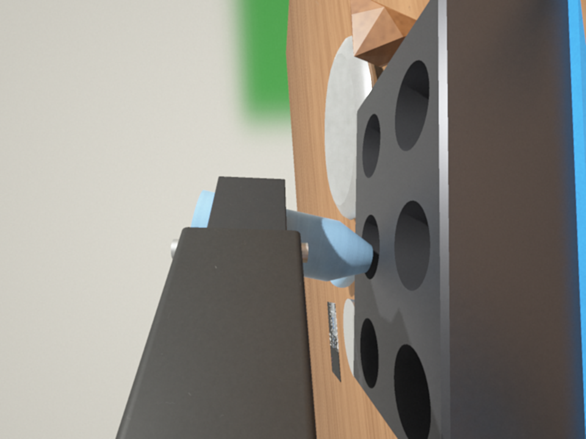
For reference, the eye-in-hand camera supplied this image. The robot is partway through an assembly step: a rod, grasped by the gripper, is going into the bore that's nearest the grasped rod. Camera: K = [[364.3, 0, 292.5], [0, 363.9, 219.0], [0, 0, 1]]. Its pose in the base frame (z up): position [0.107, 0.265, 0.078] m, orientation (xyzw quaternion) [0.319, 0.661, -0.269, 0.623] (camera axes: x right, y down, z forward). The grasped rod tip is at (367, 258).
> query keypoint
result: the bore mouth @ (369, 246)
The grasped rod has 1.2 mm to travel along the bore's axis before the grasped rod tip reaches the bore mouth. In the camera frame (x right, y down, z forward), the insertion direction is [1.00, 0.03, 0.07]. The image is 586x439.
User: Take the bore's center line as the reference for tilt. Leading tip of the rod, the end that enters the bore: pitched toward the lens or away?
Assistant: Away
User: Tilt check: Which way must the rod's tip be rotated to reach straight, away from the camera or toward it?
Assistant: The tip must be rotated 4.0° toward the camera.
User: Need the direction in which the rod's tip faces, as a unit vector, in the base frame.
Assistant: [0.23, 0.13, -0.96]
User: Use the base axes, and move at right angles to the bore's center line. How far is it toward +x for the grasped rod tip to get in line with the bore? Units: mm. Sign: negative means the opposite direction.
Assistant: -2.6
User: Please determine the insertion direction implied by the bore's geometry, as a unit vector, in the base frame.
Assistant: [0.05, 0.06, -1.00]
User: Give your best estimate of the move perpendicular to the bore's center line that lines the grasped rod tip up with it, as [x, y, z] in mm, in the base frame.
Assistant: [-2.6, -3.8, -0.3]
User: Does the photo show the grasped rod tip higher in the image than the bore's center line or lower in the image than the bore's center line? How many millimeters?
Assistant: 4.5 mm lower
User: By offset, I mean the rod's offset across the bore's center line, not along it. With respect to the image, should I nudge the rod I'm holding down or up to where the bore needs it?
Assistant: up
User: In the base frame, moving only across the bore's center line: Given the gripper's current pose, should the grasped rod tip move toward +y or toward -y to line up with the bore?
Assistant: -y
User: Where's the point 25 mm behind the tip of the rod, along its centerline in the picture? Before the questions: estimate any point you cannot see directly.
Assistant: (303, 244)
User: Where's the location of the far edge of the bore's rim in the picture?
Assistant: (361, 247)
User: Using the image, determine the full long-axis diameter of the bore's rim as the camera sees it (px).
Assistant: 65
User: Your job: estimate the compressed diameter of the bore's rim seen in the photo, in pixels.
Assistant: 18
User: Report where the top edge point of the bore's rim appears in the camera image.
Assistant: (369, 214)
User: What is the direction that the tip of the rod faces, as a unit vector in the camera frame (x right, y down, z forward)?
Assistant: [0.97, 0.22, 0.12]
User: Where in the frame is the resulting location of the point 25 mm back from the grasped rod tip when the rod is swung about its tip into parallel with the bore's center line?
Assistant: (301, 256)
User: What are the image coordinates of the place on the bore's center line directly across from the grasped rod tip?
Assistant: (366, 246)
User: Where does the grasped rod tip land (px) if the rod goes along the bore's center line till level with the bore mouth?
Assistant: (370, 258)
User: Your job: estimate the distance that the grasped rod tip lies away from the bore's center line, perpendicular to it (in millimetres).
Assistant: 4.6
